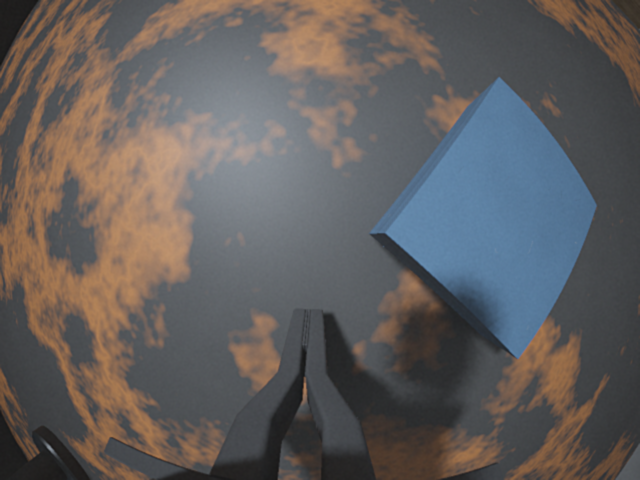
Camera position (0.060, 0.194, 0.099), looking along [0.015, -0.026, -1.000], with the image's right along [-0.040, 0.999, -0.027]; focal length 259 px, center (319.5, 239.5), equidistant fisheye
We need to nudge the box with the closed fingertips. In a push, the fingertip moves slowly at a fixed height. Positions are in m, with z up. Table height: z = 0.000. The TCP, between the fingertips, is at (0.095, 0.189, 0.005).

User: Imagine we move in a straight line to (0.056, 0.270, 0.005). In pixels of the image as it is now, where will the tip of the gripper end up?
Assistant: (502, 236)

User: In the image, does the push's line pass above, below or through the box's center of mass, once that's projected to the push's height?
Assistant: Below it

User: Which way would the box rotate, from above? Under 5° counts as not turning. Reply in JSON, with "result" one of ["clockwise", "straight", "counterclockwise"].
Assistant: {"result": "counterclockwise"}
